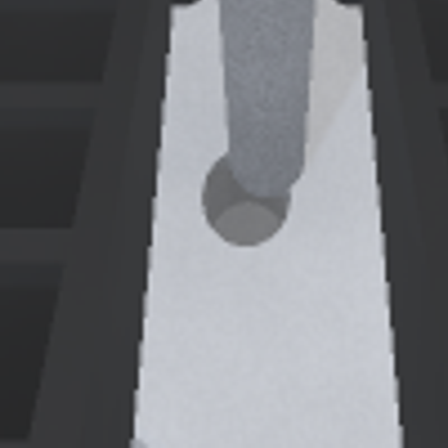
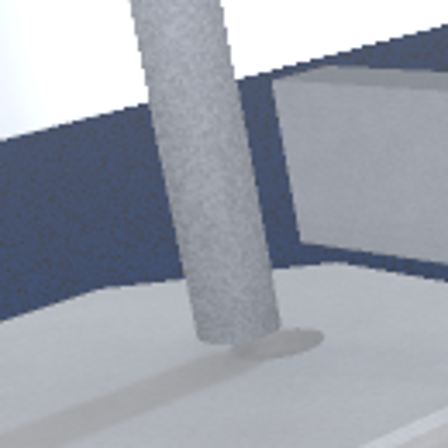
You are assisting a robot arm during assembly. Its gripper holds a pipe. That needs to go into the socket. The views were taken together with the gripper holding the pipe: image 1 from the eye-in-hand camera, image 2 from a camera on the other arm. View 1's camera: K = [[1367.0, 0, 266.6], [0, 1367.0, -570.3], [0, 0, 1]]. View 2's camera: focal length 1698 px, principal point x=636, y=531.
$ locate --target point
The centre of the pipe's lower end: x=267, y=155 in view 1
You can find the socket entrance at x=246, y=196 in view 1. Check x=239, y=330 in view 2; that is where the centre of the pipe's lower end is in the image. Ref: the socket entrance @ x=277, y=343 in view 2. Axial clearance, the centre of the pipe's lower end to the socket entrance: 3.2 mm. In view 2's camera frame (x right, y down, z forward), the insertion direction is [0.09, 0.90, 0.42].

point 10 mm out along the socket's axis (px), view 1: x=246, y=175
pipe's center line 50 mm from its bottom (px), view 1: x=267, y=15
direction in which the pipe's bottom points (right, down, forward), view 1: [0.00, 0.68, 0.74]
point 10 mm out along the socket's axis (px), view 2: x=261, y=262
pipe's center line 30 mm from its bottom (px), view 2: x=188, y=69
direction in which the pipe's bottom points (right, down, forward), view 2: [0.09, 0.90, 0.43]
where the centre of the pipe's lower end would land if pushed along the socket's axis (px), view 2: x=244, y=356
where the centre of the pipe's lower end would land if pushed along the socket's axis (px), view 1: x=266, y=162
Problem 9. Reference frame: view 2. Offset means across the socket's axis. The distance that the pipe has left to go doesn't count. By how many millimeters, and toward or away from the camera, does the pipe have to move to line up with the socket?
2.6 mm away from the camera.
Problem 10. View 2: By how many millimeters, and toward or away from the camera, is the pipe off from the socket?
2.6 mm toward the camera.
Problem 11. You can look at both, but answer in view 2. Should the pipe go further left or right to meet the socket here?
right
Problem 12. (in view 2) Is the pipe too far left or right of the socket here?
left
